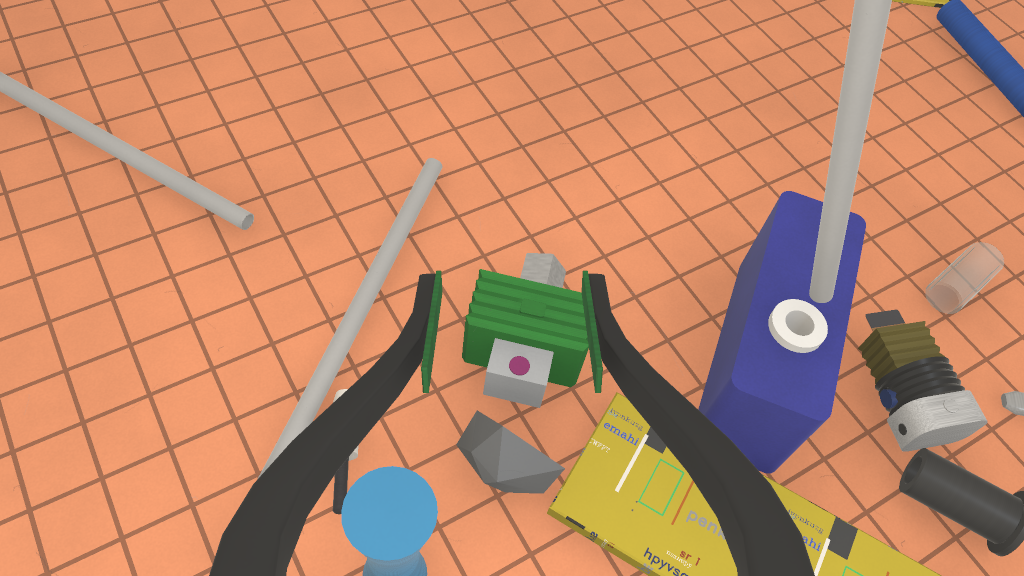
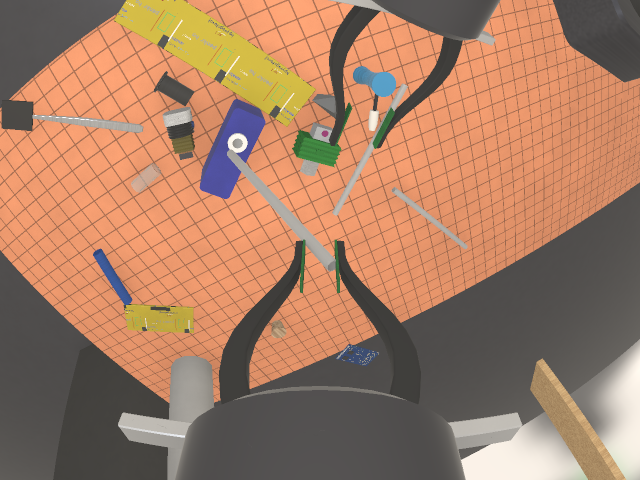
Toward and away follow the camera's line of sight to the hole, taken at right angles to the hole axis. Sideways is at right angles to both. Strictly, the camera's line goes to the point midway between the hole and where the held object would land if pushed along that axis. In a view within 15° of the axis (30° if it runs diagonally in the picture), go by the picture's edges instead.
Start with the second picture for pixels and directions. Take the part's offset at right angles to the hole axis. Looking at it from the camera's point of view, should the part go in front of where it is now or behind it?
front
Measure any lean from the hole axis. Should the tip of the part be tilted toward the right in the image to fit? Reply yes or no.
yes
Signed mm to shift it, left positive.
-6.6 mm
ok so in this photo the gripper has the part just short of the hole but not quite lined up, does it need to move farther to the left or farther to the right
farther to the right
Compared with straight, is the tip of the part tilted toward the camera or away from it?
The tip is tilted 4° toward the camera.
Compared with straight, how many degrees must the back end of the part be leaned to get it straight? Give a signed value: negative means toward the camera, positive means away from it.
-4°
